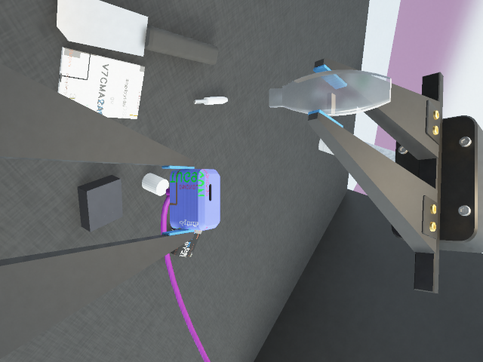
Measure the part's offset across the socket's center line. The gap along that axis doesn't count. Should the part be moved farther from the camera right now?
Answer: Yes
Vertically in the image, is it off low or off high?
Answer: High
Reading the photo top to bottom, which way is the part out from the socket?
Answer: Toward the top
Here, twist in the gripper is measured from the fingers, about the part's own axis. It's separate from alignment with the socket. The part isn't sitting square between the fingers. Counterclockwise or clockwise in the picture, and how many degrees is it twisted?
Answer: Counterclockwise, 21°
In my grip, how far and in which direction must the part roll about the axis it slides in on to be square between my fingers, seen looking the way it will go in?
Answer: 21° clockwise
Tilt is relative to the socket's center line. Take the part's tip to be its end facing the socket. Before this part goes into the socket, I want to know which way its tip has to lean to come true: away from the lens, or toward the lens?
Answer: Away from the lens
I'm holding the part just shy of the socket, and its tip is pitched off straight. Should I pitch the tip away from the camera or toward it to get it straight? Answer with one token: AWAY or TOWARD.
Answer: AWAY
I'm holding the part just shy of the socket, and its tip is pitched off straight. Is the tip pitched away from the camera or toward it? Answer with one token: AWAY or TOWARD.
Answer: TOWARD
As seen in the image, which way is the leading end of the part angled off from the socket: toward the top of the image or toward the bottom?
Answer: top
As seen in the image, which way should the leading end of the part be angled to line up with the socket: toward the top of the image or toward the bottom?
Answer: bottom
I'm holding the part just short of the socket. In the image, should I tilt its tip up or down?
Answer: Down
